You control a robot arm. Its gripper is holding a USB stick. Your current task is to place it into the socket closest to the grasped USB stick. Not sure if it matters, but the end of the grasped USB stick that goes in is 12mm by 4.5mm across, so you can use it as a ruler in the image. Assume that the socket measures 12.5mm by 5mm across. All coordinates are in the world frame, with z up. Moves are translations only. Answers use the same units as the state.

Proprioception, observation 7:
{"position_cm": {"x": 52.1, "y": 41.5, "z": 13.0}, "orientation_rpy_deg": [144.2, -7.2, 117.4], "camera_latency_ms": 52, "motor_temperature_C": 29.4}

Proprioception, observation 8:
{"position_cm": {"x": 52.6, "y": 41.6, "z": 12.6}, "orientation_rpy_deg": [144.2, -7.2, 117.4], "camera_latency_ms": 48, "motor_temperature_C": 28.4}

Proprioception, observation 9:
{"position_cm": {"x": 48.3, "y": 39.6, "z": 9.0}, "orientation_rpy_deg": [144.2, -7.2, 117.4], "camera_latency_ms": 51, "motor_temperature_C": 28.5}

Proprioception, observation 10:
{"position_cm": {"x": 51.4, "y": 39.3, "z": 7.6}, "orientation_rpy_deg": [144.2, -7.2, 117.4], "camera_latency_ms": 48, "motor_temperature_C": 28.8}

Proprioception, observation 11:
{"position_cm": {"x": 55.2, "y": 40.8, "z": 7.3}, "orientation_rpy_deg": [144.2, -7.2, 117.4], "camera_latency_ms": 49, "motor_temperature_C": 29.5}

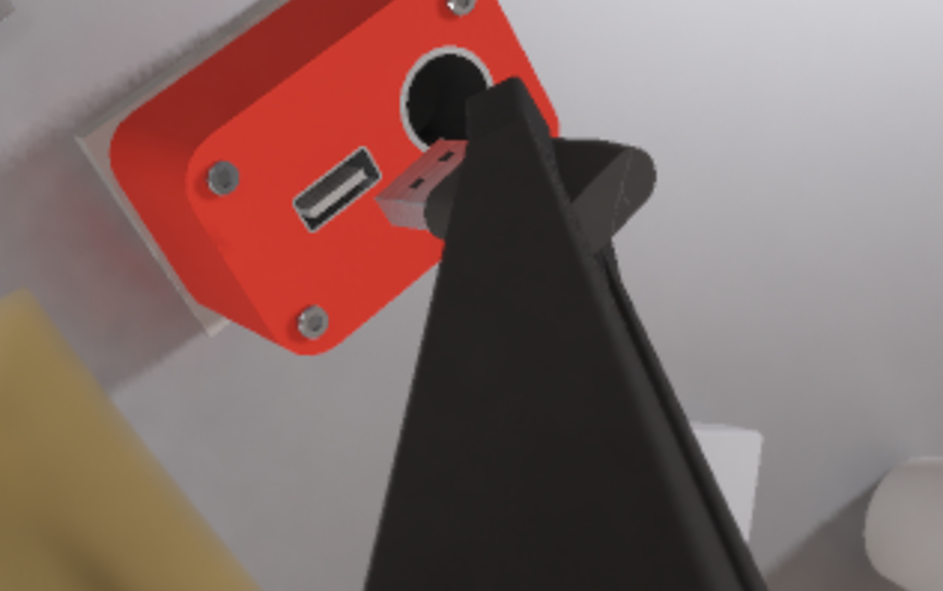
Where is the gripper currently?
{"x": 55.2, "y": 40.8, "z": 7.3}
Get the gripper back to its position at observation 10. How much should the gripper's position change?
{"x": -3.8, "y": -1.5, "z": 0.3}
